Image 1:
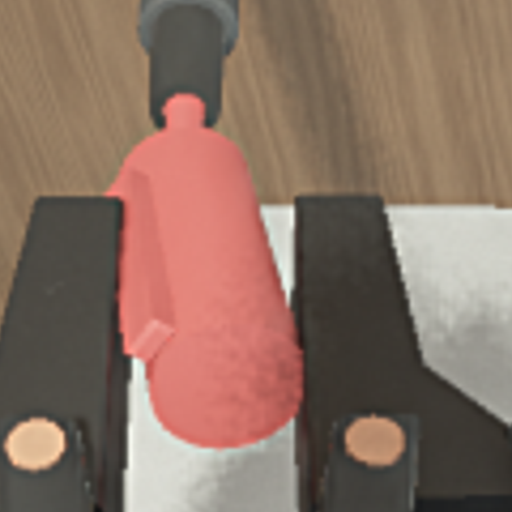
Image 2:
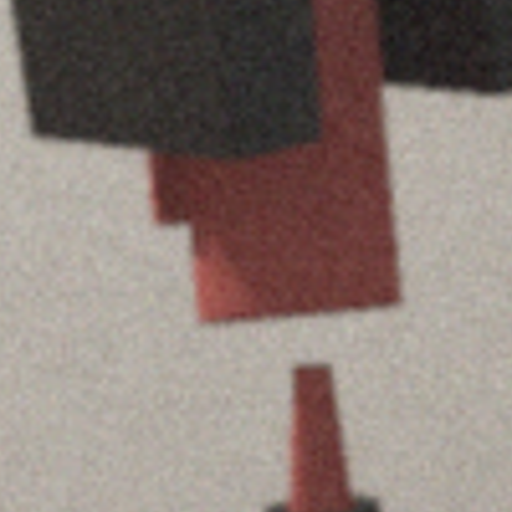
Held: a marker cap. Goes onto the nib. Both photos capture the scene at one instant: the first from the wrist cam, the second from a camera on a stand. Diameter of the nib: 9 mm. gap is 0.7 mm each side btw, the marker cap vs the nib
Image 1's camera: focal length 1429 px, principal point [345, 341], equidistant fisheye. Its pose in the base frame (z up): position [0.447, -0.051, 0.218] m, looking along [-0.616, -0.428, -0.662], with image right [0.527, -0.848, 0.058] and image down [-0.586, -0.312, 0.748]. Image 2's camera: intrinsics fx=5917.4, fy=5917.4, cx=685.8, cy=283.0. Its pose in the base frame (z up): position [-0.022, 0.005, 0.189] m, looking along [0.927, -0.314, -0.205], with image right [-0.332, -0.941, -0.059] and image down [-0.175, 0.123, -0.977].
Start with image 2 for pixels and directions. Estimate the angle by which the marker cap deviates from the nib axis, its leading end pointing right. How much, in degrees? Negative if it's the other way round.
+1
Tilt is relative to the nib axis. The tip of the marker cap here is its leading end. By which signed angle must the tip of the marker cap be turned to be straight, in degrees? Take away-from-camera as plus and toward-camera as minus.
+13°
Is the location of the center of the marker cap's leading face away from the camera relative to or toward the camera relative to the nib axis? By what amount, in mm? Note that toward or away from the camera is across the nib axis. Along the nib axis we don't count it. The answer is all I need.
1 mm away
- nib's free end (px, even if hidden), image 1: [182, 168]
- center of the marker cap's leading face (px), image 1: [183, 183]
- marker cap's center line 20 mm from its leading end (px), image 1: [208, 293]
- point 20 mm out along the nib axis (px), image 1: [178, 304]
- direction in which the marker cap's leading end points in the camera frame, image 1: [-0.21, -0.61, 0.77]
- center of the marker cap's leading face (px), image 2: [301, 315]
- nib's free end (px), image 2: [311, 366]
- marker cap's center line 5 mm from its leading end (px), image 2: [294, 242]
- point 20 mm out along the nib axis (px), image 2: [290, 75]
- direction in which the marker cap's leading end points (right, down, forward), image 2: [0.10, 1.00, -0.02]
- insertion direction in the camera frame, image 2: [0.06, 0.98, 0.21]
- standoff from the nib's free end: 3 mm
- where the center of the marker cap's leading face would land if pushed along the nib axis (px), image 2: [304, 364]
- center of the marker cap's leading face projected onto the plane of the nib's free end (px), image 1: [184, 162]
